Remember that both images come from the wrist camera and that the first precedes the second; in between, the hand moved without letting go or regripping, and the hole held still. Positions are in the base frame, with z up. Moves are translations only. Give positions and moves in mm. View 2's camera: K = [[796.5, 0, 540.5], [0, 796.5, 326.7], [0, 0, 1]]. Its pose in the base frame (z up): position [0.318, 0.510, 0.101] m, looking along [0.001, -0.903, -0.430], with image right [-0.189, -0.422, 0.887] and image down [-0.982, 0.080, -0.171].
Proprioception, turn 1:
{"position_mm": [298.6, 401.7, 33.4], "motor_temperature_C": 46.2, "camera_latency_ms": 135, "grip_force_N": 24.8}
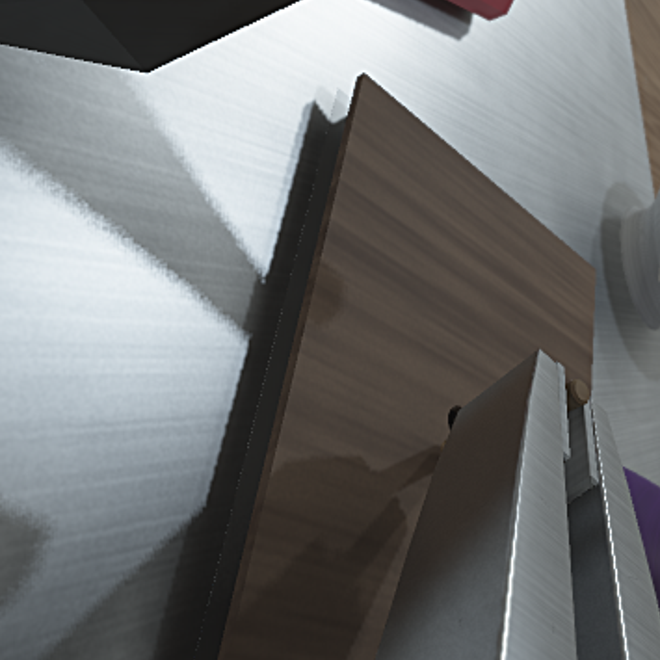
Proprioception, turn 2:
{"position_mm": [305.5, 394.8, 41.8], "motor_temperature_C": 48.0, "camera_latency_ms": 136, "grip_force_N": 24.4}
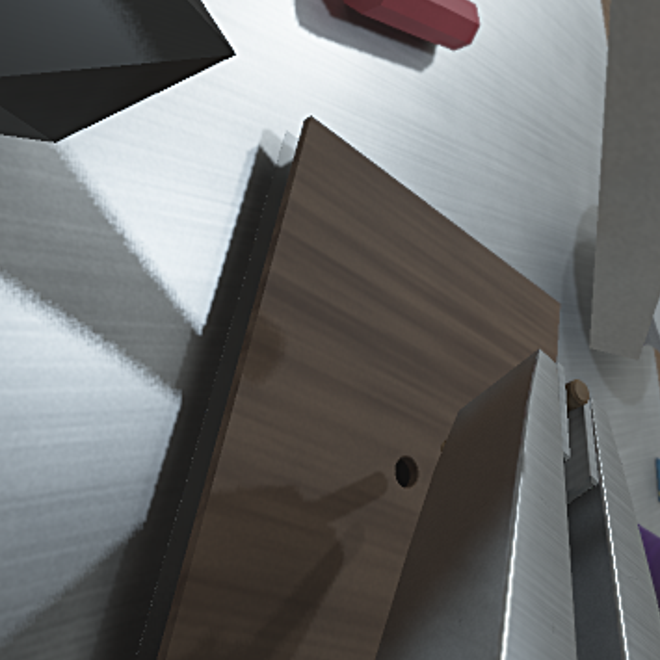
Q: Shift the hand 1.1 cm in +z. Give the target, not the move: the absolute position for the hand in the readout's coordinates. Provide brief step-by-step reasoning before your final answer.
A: Now at [305.5, 394.8, 41.8]
Move by [0.0, 0.0, 11.0]
x: 305.5 + 0.0 = 305.5
y: 394.8 + 0.0 = 394.8
z: 41.8 + 11.0 = 52.8
=> [305.5, 394.8, 52.8]

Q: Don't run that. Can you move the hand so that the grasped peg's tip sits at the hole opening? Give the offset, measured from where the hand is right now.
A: [-2.7, 0.4, -9.2]

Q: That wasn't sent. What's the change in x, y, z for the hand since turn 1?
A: [6.9, -6.9, 8.4]
